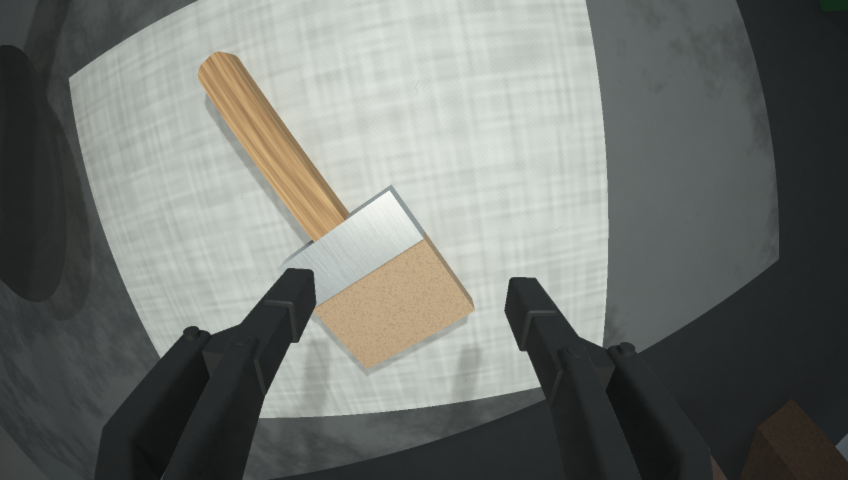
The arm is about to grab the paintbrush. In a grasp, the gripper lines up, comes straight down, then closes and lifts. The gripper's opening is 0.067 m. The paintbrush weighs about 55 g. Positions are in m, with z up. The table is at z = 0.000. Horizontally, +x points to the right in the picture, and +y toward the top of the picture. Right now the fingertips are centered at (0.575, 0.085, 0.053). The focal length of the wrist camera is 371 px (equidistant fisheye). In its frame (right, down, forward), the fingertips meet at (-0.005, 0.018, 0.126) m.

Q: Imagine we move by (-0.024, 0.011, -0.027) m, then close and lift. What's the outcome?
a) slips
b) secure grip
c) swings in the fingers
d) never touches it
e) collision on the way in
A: d

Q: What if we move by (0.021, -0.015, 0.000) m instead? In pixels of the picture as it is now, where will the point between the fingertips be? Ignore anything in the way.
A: (468, 327)

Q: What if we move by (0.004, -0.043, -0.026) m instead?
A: (422, 347)

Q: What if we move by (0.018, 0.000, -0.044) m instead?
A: (453, 246)
